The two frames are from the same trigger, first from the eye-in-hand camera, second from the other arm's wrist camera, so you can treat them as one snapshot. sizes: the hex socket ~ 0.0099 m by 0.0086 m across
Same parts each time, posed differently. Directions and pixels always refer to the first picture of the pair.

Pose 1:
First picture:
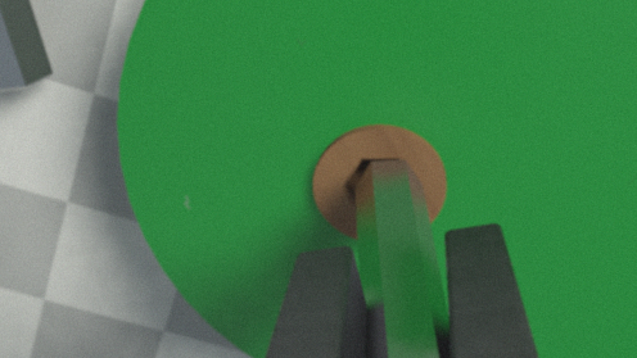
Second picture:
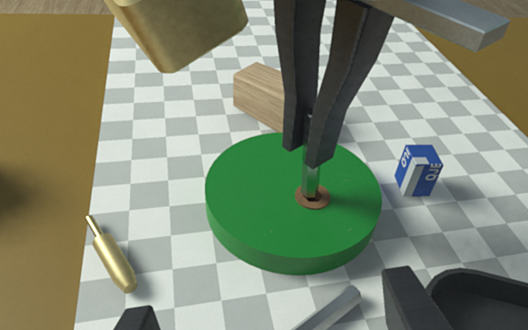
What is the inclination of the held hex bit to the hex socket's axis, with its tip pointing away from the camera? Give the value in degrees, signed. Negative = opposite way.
2
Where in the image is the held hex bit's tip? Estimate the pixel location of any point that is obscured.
(388, 184)
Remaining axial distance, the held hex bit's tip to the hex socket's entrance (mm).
1.2 mm

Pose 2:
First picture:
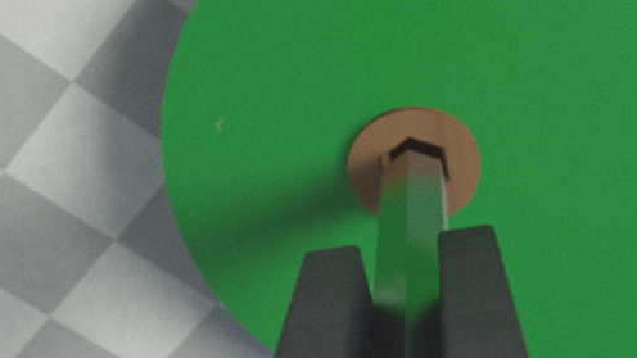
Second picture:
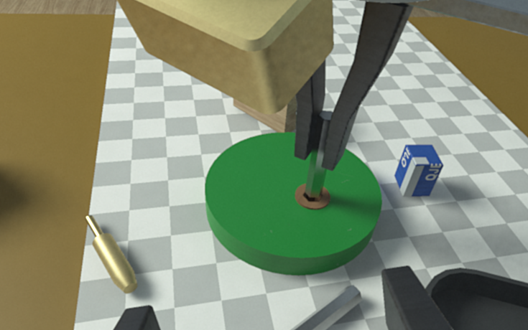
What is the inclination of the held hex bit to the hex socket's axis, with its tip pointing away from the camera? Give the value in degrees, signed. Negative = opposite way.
0
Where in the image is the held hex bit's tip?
(414, 177)
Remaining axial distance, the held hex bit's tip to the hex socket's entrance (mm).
2.0 mm

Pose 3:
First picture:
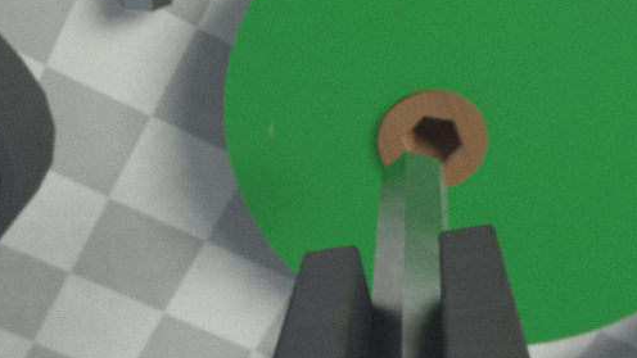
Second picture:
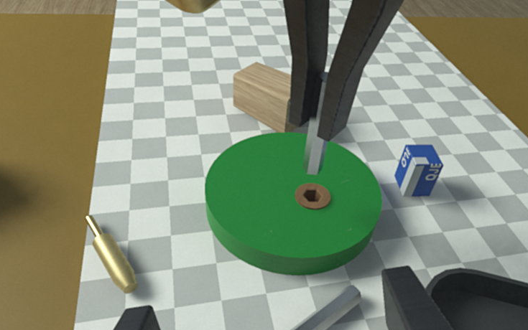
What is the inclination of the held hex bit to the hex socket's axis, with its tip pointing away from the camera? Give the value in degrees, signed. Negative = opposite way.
0
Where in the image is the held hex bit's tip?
(414, 177)
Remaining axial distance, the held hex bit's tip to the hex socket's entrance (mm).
25.4 mm
